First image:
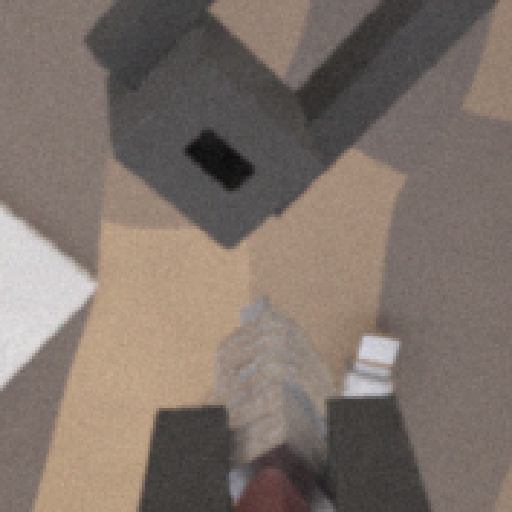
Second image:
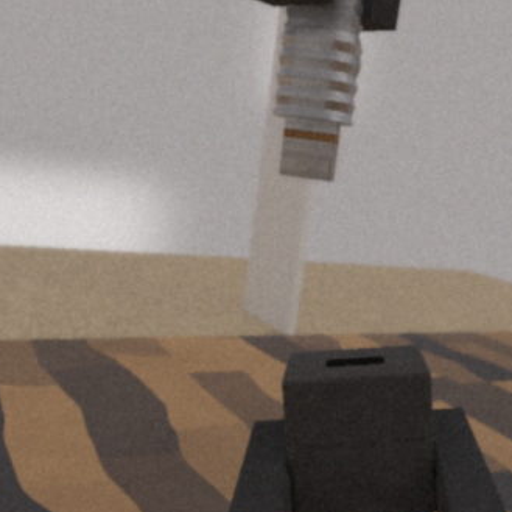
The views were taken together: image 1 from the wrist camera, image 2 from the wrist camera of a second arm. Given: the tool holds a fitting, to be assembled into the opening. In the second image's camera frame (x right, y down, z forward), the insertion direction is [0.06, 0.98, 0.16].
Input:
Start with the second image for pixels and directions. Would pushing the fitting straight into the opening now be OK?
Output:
No. Swing the fitting's back end 11.0 degrees left, pivoting on its leading end. Twist it 11.5 degrees counterclockwise, as seen from its back end. Shift the fitting 6 mm right and 2 mm toward the camera. Then slide it straight in.

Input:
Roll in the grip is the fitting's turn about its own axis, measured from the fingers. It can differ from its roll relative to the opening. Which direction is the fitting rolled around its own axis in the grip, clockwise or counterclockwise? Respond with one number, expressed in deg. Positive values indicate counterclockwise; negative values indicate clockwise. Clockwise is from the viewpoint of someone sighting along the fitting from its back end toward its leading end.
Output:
28.9

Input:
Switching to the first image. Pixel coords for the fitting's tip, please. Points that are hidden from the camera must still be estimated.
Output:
(272, 329)

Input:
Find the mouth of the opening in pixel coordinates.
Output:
(219, 160)

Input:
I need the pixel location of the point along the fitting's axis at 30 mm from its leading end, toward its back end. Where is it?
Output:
(280, 479)

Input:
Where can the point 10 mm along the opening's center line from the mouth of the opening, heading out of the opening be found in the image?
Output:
(229, 197)

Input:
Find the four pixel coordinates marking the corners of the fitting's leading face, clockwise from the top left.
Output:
(239, 310), (267, 294), (304, 348), (277, 363)

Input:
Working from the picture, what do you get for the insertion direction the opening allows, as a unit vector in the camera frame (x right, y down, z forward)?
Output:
[-0.17, -0.46, 0.87]

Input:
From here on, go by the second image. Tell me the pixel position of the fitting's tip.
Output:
(306, 178)

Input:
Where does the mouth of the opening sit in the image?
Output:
(355, 361)

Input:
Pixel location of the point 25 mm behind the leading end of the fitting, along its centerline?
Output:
(325, 17)

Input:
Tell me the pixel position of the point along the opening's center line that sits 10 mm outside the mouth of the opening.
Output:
(351, 302)

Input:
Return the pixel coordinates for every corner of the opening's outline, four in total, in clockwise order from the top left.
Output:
(326, 359), (383, 355), (385, 363), (325, 367)

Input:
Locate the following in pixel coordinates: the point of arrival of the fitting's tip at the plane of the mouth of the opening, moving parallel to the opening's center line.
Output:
(319, 360)

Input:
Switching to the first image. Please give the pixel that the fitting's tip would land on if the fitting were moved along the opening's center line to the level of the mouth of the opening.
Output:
(238, 198)

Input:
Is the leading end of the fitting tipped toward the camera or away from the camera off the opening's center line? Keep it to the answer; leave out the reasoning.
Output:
Away

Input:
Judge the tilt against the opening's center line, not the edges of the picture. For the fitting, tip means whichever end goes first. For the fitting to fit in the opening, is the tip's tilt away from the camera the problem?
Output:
Yes
